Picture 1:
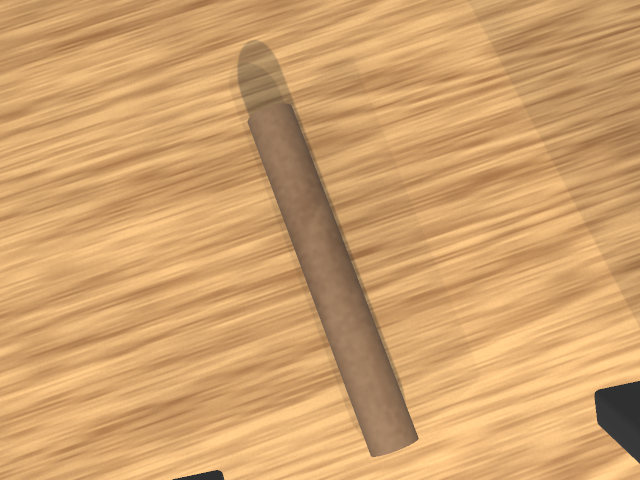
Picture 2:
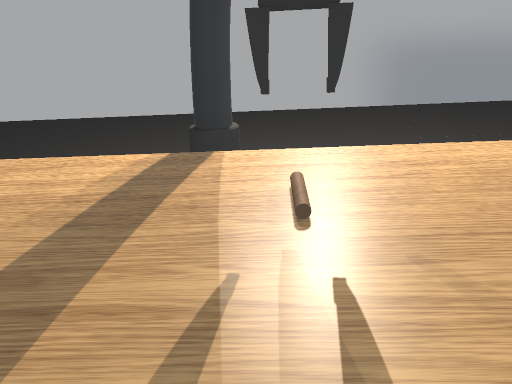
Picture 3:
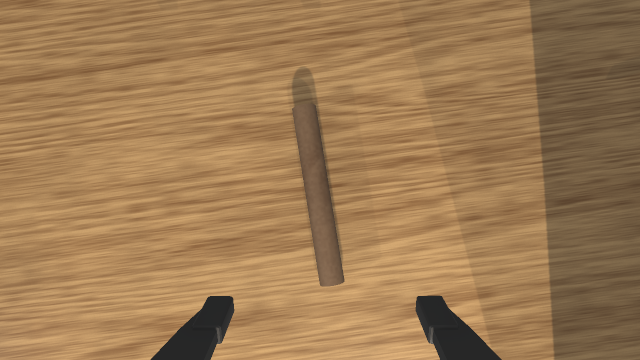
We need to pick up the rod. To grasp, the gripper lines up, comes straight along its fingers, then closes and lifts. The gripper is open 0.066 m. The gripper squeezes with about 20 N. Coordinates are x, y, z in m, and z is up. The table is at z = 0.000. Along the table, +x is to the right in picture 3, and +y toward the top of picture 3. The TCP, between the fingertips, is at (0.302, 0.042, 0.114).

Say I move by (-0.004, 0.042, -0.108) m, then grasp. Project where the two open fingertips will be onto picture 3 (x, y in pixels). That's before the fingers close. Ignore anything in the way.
(270, 196) and (366, 196)

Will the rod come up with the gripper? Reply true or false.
true

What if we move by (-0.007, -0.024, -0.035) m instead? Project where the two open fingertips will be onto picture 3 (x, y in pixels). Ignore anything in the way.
(238, 335) and (381, 334)

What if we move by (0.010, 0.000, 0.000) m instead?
(262, 304) and (444, 303)

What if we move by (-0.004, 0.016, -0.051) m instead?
(253, 243) and (380, 242)

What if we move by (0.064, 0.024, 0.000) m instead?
(408, 238) and (589, 237)

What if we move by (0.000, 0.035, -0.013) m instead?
(244, 208) and (405, 207)

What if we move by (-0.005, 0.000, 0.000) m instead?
(219, 303) and (400, 303)

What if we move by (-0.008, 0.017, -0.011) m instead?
(222, 251) and (388, 250)
